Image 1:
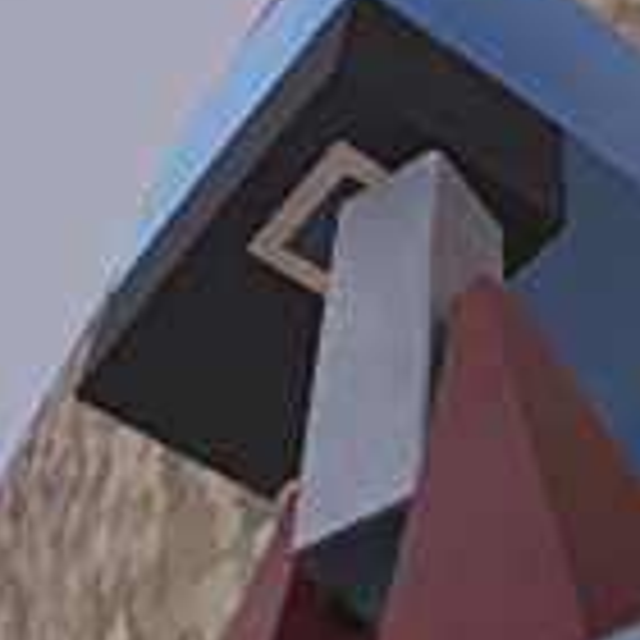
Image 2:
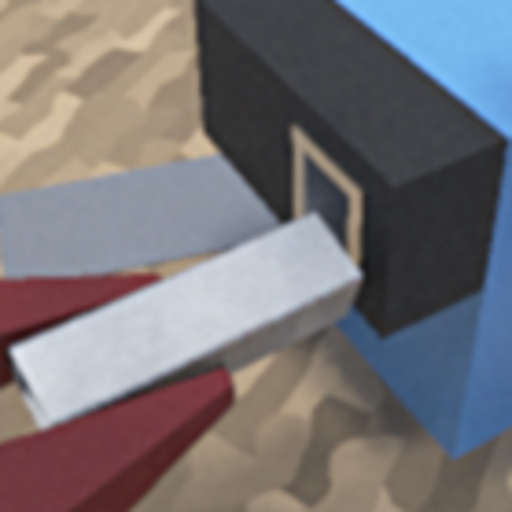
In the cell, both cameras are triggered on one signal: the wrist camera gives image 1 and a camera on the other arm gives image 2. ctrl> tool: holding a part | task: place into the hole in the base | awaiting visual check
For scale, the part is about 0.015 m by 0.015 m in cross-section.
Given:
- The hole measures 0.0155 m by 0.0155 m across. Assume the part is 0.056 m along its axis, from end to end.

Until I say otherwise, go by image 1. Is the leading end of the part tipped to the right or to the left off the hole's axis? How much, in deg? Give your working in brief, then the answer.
Leading end at x=421, y=220
30 mm back along its center line: x=412, y=380
If it were straight, that would be at x=402, y=390
The difference has a component of 8.0 px to the right
At about 9.5 px/mm, that's 8.0 / 9.5 = 0.8 mm
Its tail end leans asin(0.8 / 30) = 2° that way, so its leading end points to the left
Answer: 2° left
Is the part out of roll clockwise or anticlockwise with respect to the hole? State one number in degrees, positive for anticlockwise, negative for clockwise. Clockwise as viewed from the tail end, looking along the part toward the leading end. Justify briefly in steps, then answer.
Across its leading end, its midline runs from x=373, y=248 to x=471, y=191
Matched to the hole, that would run from x=385, y=259 to x=459, y=180
So it's rolled about 17° clockwise
Answer: -17
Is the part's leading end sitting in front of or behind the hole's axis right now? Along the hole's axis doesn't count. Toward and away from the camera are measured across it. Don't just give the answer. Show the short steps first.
Image 1: leading end at x=421, y=220, hole at x=360, y=240
Image 2: leading end at x=328, y=265, hole at x=325, y=205
Let g be the gap along the axis, d the offset away from image 1's camera, and s the offset to the right in image 1
s ≈ 7.3 mm
In image 1 it looks -3.7 mm out along the axis: 0.62 g + 0.79 d - 0.03 s = -3.7
In image 2 it looks 3.3 mm out along the axis: 0.91 g + 0.39 d + 0.12 s = 3.3
Solving: g = 6.9 mm, d = -9.8 mm
Answer: In front
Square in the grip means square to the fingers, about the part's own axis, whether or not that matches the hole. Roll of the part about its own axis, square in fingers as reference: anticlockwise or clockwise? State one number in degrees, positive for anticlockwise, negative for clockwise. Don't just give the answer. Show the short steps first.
Across its leading end, its midline runs from x=373, y=248 to x=471, y=191
Square in the fingers, that would run from x=385, y=259 to x=459, y=180
So it's rolled about 17° clockwise
Answer: -17
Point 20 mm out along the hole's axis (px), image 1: x=343, y=341
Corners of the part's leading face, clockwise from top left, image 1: x=336, y=207, x=436, y=147, x=506, y=233, x=408, y=287
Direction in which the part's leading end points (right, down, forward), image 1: [-0.02, -0.66, 0.75]
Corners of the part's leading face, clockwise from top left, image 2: x=312, y=209, x=362, y=276, x=344, y=319, x=298, y=254
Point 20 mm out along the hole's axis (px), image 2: x=228, y=244
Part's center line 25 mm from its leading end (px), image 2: x=204, y=325
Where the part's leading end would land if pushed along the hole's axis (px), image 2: x=362, y=250
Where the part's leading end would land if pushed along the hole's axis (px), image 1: x=425, y=188
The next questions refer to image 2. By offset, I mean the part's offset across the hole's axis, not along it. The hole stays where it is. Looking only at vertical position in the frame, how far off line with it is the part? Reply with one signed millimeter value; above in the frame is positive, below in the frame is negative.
-10.1 mm
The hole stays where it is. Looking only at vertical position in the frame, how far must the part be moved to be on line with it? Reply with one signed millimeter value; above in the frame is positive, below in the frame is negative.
+10.1 mm
